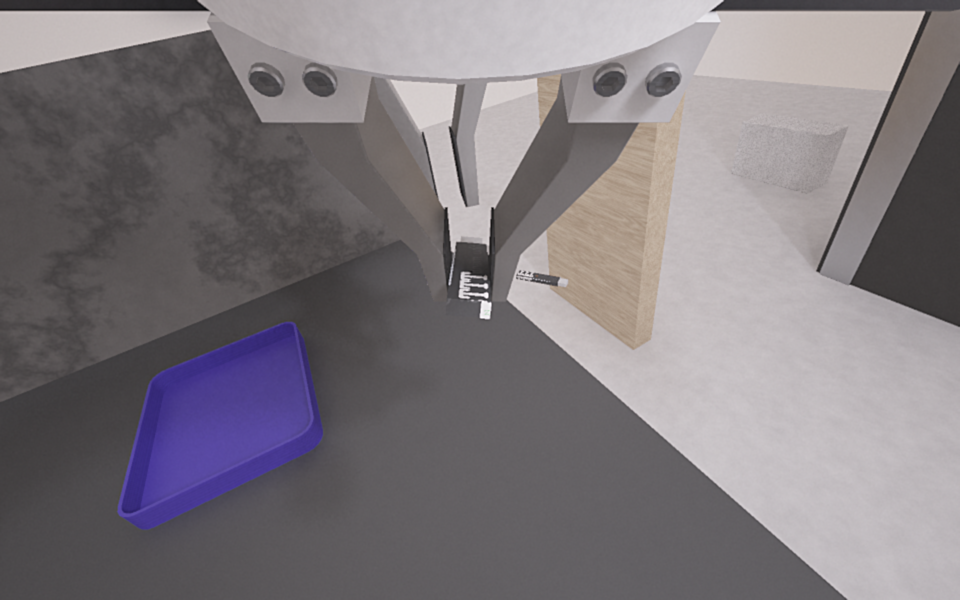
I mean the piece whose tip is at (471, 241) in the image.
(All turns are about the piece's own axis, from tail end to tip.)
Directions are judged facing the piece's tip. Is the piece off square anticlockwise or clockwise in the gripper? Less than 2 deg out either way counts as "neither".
Anticlockwise
